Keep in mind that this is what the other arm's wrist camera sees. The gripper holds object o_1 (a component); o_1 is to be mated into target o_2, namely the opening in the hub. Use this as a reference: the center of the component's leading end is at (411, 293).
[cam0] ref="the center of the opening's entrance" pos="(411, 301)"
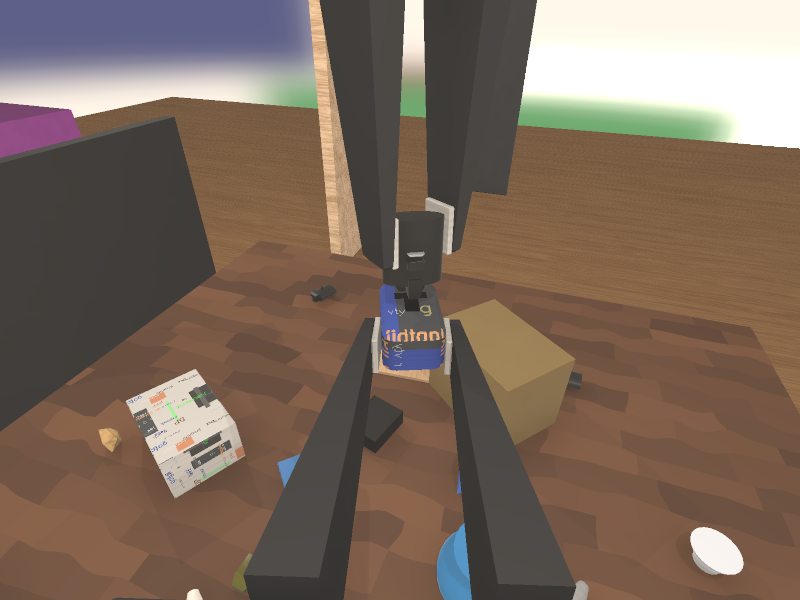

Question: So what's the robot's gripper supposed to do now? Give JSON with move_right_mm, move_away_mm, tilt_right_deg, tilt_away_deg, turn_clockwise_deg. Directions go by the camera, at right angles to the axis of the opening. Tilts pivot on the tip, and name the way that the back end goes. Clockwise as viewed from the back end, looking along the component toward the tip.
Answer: {"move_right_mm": -0.1, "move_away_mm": -0.2, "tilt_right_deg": 1, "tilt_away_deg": -5, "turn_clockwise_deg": 5}
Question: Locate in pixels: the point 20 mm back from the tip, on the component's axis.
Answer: (412, 244)
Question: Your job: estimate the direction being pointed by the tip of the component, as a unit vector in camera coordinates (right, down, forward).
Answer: [0.00, 0.87, 0.49]
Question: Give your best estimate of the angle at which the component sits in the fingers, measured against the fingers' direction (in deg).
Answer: 0
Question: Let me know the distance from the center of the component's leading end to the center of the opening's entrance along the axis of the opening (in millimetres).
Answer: 4
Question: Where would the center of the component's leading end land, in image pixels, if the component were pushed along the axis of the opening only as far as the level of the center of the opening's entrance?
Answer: (411, 301)
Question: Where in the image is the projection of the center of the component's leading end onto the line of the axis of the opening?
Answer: (411, 293)
